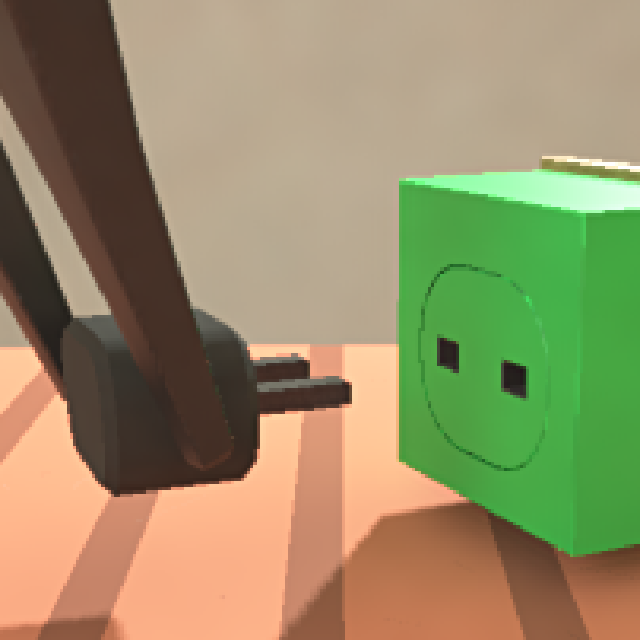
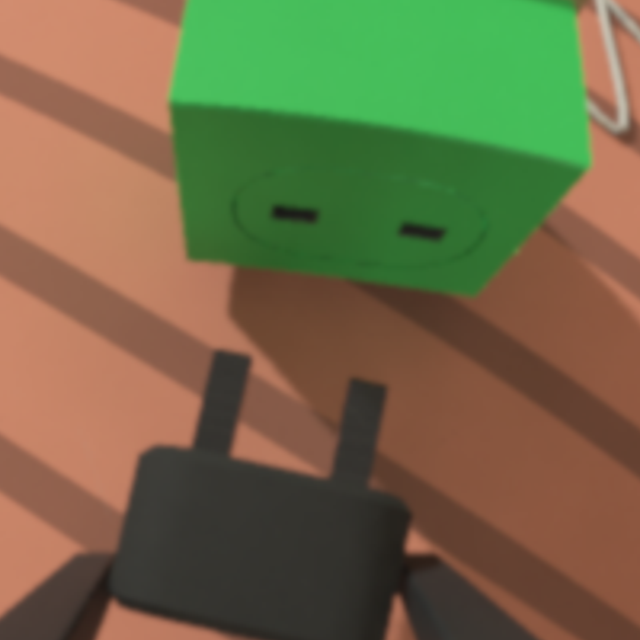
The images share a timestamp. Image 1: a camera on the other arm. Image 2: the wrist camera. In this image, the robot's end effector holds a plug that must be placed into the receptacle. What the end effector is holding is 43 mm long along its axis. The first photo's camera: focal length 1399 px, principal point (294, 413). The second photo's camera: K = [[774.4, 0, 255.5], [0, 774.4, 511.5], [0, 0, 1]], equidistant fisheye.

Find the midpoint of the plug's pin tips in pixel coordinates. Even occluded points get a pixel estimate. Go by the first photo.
(325, 377)
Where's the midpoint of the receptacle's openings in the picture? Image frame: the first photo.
(479, 366)
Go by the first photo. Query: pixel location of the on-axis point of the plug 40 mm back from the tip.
(98, 402)
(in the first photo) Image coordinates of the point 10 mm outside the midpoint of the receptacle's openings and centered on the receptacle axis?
(430, 372)
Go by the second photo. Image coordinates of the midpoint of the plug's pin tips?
(301, 368)
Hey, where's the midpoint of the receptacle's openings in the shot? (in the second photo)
(359, 222)
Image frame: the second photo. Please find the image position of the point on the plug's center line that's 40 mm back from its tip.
(247, 614)
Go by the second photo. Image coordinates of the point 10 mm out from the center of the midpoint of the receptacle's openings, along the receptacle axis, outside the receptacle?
(355, 275)
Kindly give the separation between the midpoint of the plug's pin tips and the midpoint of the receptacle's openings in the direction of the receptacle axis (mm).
27 mm
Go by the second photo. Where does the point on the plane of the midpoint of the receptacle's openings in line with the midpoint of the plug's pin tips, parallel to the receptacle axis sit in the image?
(314, 218)
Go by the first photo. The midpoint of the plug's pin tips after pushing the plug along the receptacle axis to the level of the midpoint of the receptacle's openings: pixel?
(457, 361)
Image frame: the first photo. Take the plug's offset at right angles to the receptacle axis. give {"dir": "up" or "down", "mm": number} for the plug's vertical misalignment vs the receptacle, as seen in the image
{"dir": "up", "mm": 1}
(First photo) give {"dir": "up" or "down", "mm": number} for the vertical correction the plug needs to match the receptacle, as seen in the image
{"dir": "down", "mm": 1}
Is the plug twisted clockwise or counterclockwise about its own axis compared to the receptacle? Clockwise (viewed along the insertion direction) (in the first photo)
counterclockwise
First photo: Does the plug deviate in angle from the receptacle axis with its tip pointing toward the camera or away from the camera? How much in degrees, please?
toward, 7 degrees
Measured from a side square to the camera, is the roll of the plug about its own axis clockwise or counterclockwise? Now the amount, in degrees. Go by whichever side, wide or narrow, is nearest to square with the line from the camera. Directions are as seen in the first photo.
clockwise, 12 degrees
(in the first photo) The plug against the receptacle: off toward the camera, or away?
away
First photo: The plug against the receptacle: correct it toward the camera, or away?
toward the camera
